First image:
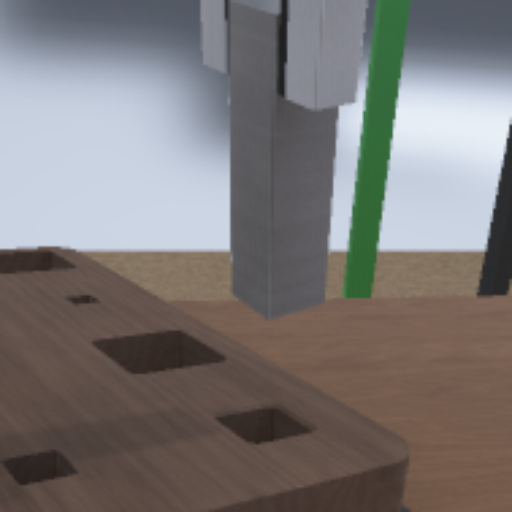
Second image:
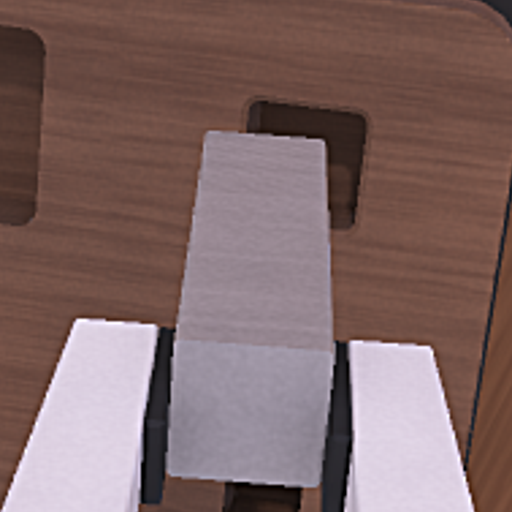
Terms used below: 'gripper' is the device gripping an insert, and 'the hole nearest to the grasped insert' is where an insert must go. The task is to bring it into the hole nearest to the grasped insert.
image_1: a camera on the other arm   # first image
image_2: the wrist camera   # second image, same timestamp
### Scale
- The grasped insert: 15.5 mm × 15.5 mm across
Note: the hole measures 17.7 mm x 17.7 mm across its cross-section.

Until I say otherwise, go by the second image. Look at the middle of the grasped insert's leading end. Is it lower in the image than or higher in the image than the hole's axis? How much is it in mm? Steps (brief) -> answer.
Tip at [261, 191], hole at [301, 167]
Gap along the axis ≈ 28.8 mm
Pushed straight in, it lands at [289, 148]
Its miss has a component of 19.0 px up in the image
Scale that way ≈ 6.74 px/mm
Offset = 19.0 / 6.74 = 2.8 mm
=> higher, 2.8 mm
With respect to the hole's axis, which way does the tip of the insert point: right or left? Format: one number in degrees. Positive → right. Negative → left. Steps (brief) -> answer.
Tip at [261, 191]
50 mm back along its center line: [250, 379]
If it were straight, that would be at [189, 302]
The difference has a component of 59.4 px right
At about 9.76 px/mm, that's 59.4 / 9.76 = 6.1 mm
Its tail end leans asin(6.1 / 50) = 7° that way, so its tip points left
=> -7
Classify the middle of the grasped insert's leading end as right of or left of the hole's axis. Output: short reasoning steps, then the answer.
Tip at [261, 191], hole at [301, 167]
Gap along the axis ≈ 28.8 mm
Pushed straight in, it lands at [289, 148]
Its miss has a component of 12.2 px left
Scale that way ≈ 6.74 px/mm
Offset = 12.2 / 6.74 = 1.8 mm
=> left
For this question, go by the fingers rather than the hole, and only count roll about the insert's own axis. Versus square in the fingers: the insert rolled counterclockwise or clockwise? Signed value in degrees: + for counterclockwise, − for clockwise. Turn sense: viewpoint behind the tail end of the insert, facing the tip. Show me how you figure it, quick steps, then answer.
Across its tip, its midline runs from [201, 186] to [320, 196]
Square in the fingers, that would run from [201, 186] to [320, 196]
So it's rolled about 0°
=> 0
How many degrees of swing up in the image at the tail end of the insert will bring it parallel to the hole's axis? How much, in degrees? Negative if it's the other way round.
9
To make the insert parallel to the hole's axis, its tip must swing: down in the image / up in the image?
down
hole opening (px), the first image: [264, 421]
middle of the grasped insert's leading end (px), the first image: [277, 297]
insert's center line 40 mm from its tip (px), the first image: [283, 105]
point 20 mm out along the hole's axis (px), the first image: [270, 340]
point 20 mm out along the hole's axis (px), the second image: [283, 198]
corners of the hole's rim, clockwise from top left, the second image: [248, 100], [368, 115], [352, 233], [236, 217]
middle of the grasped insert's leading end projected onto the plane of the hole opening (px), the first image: [268, 416]
